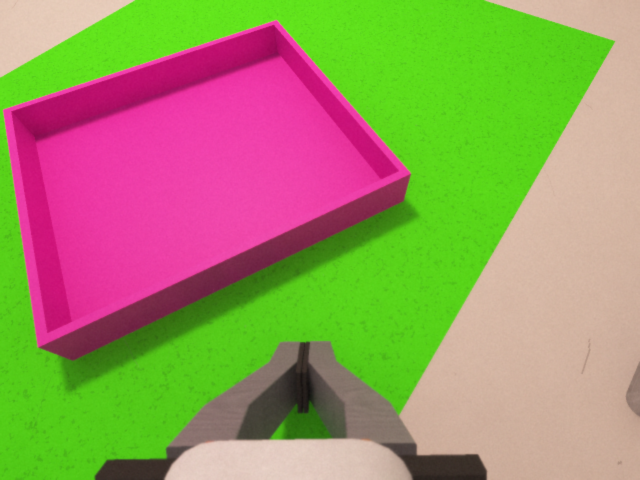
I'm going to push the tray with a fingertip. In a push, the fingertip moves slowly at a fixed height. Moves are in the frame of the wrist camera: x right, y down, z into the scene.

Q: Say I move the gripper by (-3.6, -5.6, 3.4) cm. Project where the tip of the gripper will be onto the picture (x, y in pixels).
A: (235, 223)

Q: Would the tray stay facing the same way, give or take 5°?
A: Yes
